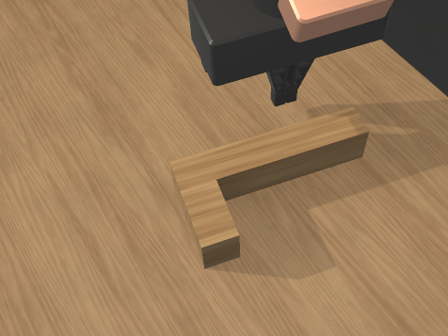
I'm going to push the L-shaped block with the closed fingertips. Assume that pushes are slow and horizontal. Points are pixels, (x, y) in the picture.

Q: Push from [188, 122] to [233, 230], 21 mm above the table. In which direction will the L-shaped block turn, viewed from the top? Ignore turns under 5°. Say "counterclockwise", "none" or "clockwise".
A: counterclockwise
